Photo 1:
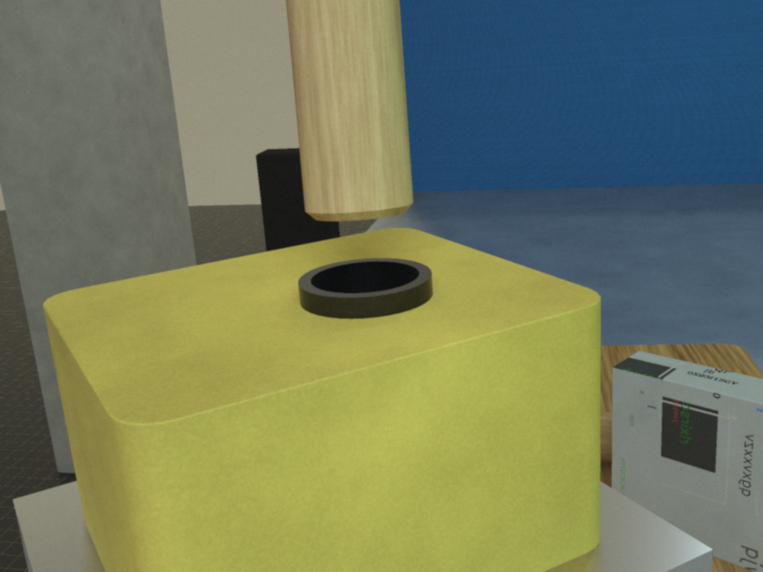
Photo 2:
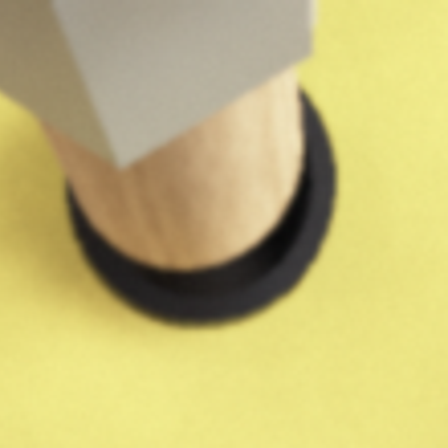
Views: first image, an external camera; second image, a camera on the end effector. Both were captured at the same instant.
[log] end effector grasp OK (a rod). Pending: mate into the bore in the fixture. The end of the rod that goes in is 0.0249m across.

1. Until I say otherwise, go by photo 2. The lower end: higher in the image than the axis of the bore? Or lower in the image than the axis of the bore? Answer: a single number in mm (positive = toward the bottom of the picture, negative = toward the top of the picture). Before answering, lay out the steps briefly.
Lower end at x=185, y=152, bore at x=202, y=182
Gap along the axis ≈ 14.1 mm
Pushed straight in, it lands at x=180, y=183
Its miss has a component of 1.1 px toward the bottom of the picture
Scale that way ≈ 9.12 px/mm
Offset = 1.1 / 9.12 = 0.1 mm
Final answer: +0.1
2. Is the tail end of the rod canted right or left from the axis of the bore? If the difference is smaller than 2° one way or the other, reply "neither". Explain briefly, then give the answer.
Lower end at x=185, y=152
50 mm back along its center line: x=145, y=9
If it were straight, that would be at x=210, y=5
The difference has a component of 65.2 px left
At about 11.69 px/mm, that's 65.2 / 11.69 = 5.6 mm
Its tail end leans asin(5.6 / 50) = 6° that way, so its lower end points right
Final answer: left
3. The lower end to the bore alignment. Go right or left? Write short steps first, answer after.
Lower end at x=185, y=152, bore at x=202, y=182
Gap along the axis ≈ 14.1 mm
Pushed straight in, it lands at x=180, y=183
Its miss has a component of 21.8 px left
Scale that way ≈ 8.77 px/mm
Offset = 21.8 / 8.77 = 2.5 mm
Final answer: right
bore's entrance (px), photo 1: x=364, y=276
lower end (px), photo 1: x=359, y=214
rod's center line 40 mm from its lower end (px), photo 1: x=345, y=36
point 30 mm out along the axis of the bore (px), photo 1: x=354, y=147
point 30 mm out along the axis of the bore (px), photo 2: x=217, y=111
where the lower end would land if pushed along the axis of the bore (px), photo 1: x=364, y=273
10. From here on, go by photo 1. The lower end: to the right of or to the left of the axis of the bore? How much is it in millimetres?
0.0 mm
